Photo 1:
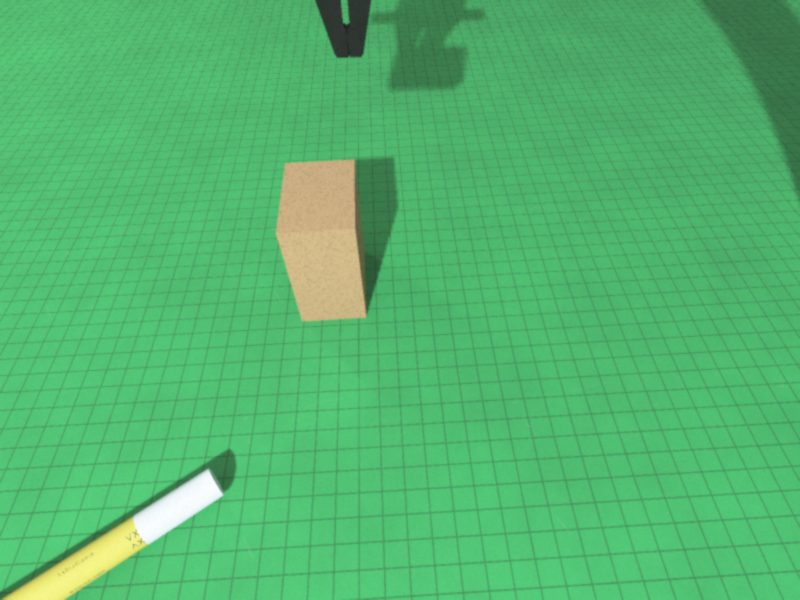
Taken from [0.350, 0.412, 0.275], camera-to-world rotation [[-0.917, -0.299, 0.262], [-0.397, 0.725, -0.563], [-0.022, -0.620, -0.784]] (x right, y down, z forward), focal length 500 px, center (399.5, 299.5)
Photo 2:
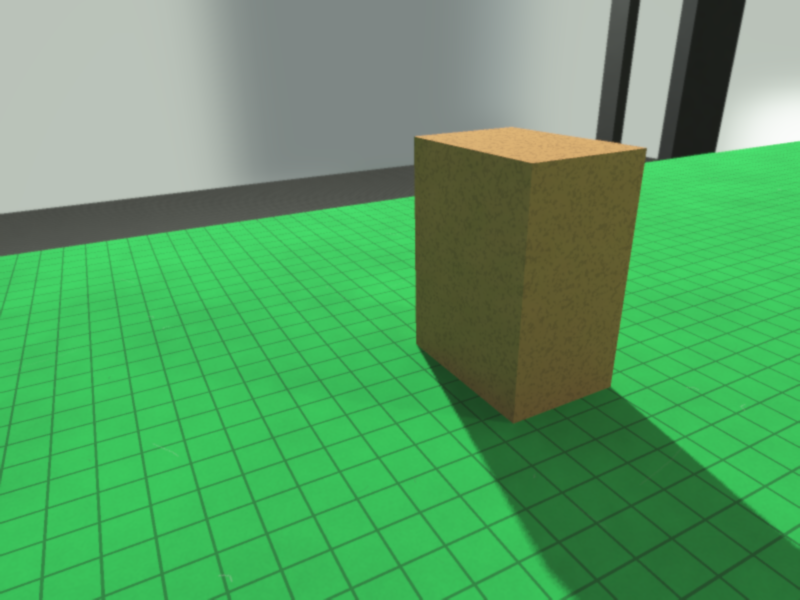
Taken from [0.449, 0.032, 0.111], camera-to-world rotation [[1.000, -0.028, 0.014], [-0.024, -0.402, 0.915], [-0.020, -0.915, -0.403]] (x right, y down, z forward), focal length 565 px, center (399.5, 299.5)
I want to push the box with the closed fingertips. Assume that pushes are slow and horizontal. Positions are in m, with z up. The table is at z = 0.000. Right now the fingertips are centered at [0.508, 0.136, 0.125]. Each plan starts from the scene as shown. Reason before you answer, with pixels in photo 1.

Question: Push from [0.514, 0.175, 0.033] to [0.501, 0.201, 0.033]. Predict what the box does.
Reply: Center of mass: [327, 243]
Path: [330, 203] to [329, 230]
The line of the push goes through the center of mass.
That leaves almost no lever to turn it.
Answer: It slides along with almost no turn.

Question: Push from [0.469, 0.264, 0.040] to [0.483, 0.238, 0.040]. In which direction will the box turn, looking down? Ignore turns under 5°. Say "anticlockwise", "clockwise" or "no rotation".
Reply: Center of mass: [327, 243]
Path: [325, 304] to [326, 268]
The line of the push goes through the center of mass.
That leaves almost no lever to turn it.
Answer: no rotation

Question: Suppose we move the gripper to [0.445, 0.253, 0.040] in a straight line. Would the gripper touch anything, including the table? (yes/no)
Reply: Path of the gripper's tip: [349, 55] to [369, 303]
Height above the table: 0.125 m to 0.040 m
After 0.079 m, a finger hits the box at [347, 172].
Answer: yes

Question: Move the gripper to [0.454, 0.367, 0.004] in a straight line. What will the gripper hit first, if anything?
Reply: Path of the gripper's tip: [349, 55] to [267, 496]
Height above the table: 0.125 m to 0.004 m
After 0.093 m, a finger hits the box at [325, 195].
Answer: The box
